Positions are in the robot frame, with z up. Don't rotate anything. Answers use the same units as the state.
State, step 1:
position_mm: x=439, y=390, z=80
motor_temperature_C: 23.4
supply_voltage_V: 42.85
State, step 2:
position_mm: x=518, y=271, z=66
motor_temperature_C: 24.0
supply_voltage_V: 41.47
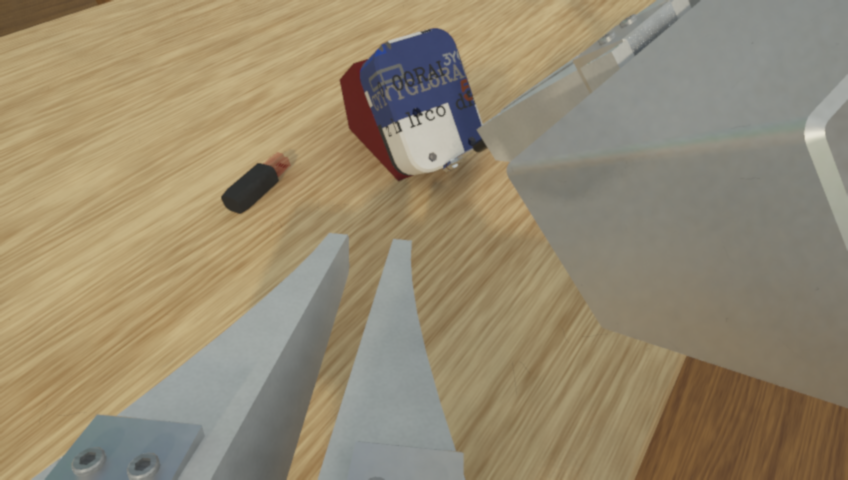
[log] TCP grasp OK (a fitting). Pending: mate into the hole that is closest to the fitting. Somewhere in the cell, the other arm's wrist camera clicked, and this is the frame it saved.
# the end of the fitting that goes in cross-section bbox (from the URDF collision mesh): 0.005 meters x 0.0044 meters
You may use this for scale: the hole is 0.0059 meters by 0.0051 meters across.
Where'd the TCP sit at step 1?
x=439, y=390, z=80
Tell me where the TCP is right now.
x=518, y=271, z=66
